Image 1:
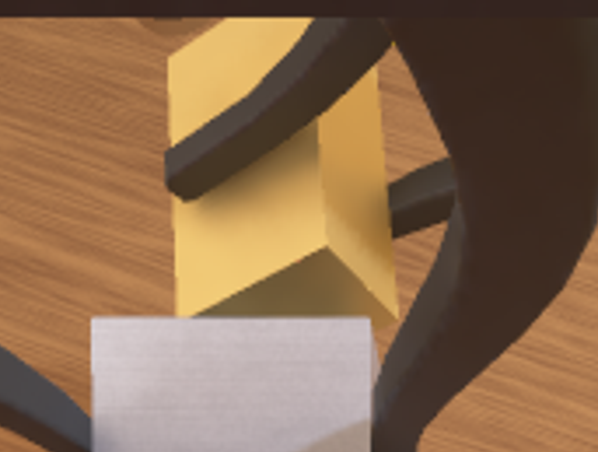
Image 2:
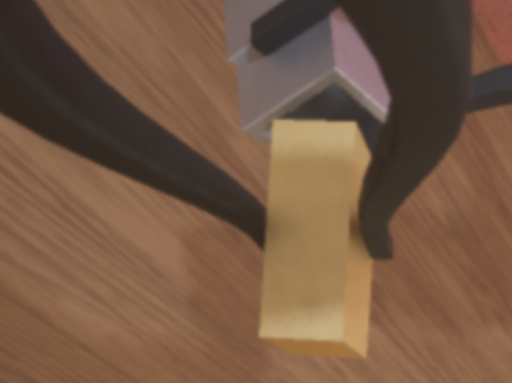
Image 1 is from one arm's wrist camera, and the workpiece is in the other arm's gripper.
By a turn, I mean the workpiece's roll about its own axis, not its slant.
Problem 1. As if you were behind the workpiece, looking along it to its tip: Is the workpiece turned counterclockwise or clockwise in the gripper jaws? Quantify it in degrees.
Counterclockwise, 4°
